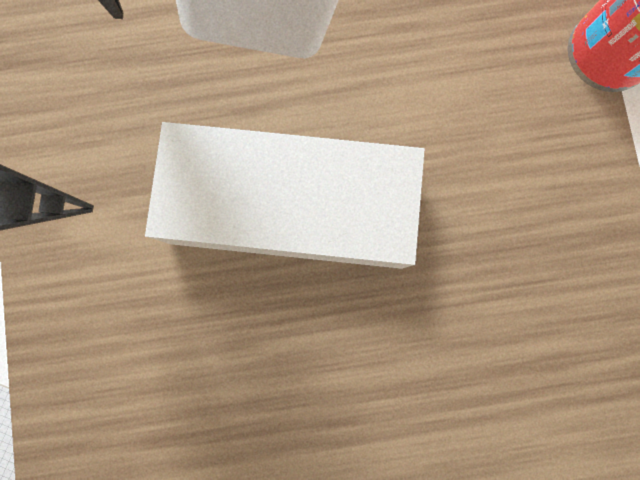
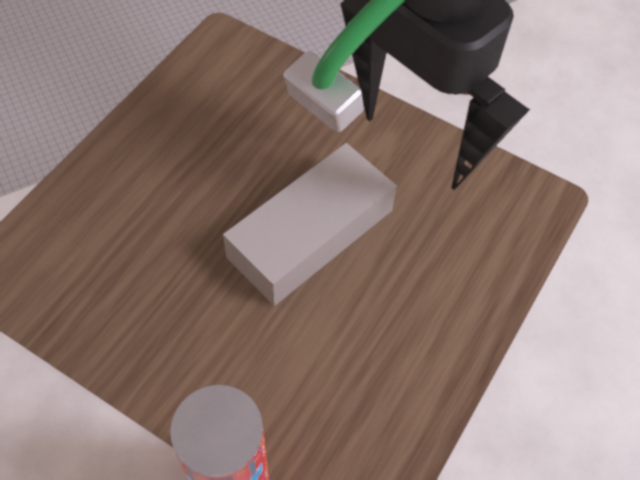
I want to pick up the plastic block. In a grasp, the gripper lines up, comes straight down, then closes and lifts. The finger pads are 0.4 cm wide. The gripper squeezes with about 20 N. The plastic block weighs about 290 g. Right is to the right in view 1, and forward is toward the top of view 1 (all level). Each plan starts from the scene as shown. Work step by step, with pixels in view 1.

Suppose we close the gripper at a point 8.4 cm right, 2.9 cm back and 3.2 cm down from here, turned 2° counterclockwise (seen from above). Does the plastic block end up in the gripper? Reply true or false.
Open fingertips: (280, 271) and (291, 103)
Their height above the table: 3.1 cm
Way in: clear.
The fingers overlap it by 0.8 cm from their tips.
Width at the pads: 6.0 cm
Once gripped, the pads press on it head-on.
Weight: about 290 g
Center of mass: (288, 199), 0.2 cm horizontally from the middle of where it's gripped
The pads can hold that.
Answer: true

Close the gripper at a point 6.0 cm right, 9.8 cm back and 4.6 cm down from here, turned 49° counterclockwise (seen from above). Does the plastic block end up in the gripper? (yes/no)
Open fingertips: (187, 253) and (299, 377)
Their height above the table: 1.6 cm
Way in: a finger hits the plastic block at (172, 239).
Answer: no

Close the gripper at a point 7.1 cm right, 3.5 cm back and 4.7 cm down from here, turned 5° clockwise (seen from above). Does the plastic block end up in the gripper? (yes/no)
Open fingertips: (248, 281) and (282, 124)
Their height above the table: 1.6 cm
Way in: clear.
The fingers overlap it by 2.3 cm from their tips.
Width at the pads: 6.1 cm
Once gripped, the pads press on it about 5° from head-on.
Weight: about 290 g
Center of mass: (288, 199), 1.3 cm horizontally from the middle of where it's gripped
The pads can hold that.
Answer: yes

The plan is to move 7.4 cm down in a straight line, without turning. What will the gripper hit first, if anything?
Path of the gripper's tip: (104, 109) to (159, 156)
Height above the table: 6.3 cm to -1.1 cm
After 6.3 cm, a finger hits the table at (145, 230).
Answer: The table

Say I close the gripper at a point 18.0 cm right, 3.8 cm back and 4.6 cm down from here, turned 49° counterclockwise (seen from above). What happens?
Open fingertips: (401, 148) and (517, 265)
Their height above the table: 1.7 cm
Way in: clear.
The fingers overlap it by 2.1 cm from their tips.
They only catch its edge, so the first finger pushes it aside.
Answer: A finger catches its edge, and pushes it aside.

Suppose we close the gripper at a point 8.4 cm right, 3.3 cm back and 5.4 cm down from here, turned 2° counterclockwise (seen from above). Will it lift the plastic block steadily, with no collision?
Open fingertips: (283, 279) and (293, 124)
Their height above the table: 0.9 cm
Way in: clear.
The fingers overlap it by 3.0 cm from their tips.
Width at the pads: 6.0 cm
Once gripped, the pads press on it head-on.
Weight: about 290 g
Center of mass: (288, 199), 0.1 cm horizontally from the middle of where it's gripped
The pads can hold that.
Answer: Yes

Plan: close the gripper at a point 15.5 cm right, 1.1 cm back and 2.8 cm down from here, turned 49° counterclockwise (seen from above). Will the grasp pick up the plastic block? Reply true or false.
Open fingertips: (360, 90) and (482, 213)
Their height above the table: 3.5 cm
Way in: clear.
The fingers overlap it by 0.3 cm from their tips.
They meet a corner or a slope.
That's too steep for friction to hold.
Answer: false

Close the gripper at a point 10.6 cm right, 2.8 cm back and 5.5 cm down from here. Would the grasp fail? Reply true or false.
Open fingertips: (319, 271) and (334, 117)
Their height above the table: 0.8 cm
Way in: clear.
The fingers overlap it by 3.1 cm from their tips.
Width at the pads: 6.0 cm
Once gripped, the pads press on it head-on.
Weight: about 290 g
Center of mass: (288, 199), 2.1 cm horizontally from the middle of where it's gripped
The pads can hold that.
Answer: false
